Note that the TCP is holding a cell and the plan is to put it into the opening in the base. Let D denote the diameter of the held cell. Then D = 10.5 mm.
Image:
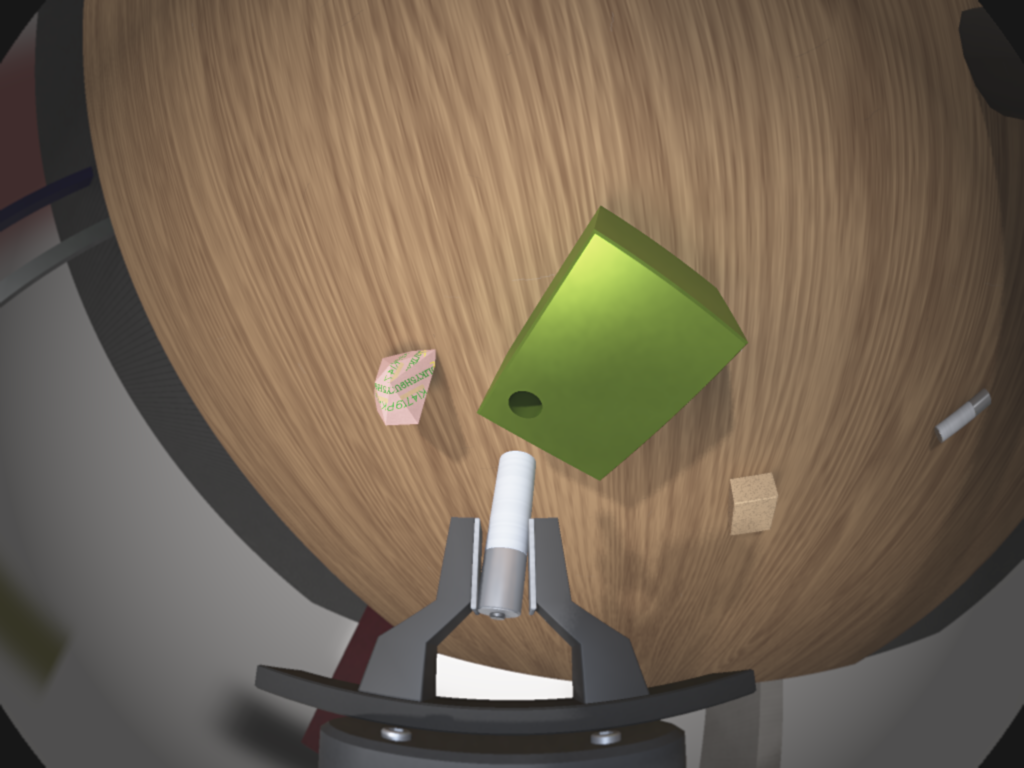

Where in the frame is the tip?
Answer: (518, 460)
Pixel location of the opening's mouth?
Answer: (525, 404)
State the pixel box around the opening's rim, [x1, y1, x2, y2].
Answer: [508, 390, 542, 418]
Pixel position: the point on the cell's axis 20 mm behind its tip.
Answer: (510, 523)
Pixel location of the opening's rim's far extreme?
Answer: (521, 417)
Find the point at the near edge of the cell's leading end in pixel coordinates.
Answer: (522, 451)
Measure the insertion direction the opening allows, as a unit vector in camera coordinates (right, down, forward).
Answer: [0.25, -0.57, 0.78]
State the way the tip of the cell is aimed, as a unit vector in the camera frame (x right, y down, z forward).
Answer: [0.11, -0.68, 0.72]
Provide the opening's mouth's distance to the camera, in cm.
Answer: 12.2 cm
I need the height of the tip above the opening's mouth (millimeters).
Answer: 22
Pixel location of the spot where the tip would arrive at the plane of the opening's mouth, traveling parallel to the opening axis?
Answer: (533, 413)
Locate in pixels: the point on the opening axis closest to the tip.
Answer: (507, 452)
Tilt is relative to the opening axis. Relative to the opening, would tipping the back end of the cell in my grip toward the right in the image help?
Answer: No
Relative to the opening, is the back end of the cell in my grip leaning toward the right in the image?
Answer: Yes
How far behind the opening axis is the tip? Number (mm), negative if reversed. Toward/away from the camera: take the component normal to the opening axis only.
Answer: +2
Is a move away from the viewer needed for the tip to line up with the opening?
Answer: No
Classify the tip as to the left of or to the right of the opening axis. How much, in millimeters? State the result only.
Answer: 4 mm right
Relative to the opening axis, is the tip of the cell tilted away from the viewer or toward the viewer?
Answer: Toward
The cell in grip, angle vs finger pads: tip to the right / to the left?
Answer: Right
